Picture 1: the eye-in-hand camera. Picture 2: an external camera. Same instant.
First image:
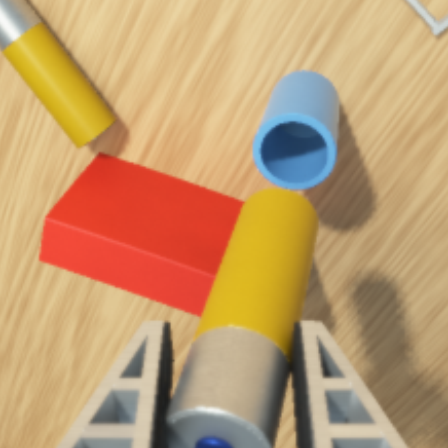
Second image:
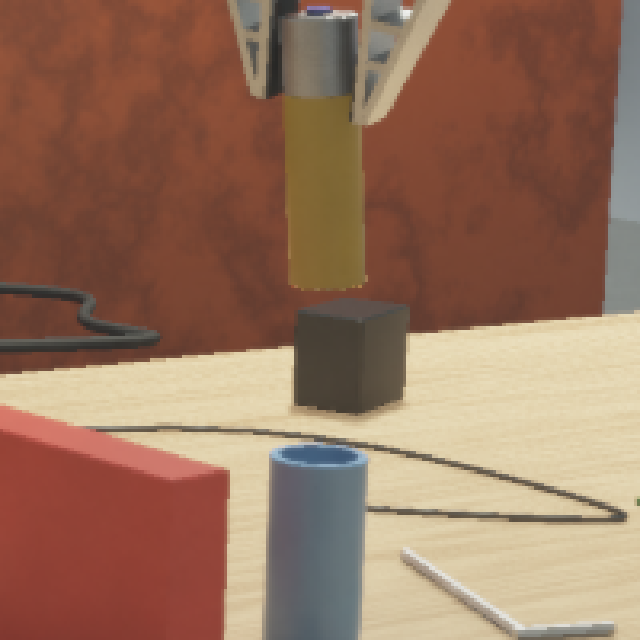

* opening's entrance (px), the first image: (294, 153)
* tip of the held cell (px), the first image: (279, 221)
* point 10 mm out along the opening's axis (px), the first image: (291, 166)
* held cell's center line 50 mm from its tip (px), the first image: (234, 379)
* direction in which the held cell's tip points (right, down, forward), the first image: [0.21, -0.72, 0.67]
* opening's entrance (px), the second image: (318, 454)
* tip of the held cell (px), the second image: (327, 283)
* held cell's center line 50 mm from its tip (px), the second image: (320, 77)
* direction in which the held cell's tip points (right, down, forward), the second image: [0.05, 0.98, 0.21]
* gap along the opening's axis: 42.6 mm
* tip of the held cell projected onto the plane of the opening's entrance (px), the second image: (320, 454)
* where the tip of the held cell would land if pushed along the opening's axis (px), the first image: (294, 151)
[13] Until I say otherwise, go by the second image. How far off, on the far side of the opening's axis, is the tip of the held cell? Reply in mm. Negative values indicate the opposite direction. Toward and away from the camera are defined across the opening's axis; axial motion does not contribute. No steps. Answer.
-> +0.4
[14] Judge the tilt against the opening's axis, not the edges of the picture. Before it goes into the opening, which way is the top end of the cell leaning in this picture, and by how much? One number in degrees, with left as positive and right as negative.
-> 4.2°
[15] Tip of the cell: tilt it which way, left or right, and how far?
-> 4.2° to the left
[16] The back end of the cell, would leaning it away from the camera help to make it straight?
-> Yes
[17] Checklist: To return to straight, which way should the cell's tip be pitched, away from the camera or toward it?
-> The tip should be pitched 3.1° toward the camera.
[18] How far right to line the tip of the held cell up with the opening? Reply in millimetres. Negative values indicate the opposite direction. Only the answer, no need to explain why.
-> -0.3
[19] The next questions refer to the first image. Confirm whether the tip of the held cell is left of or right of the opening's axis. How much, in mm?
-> 0.0 mm
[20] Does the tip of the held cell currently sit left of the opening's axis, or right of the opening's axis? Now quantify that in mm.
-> 0.0 mm
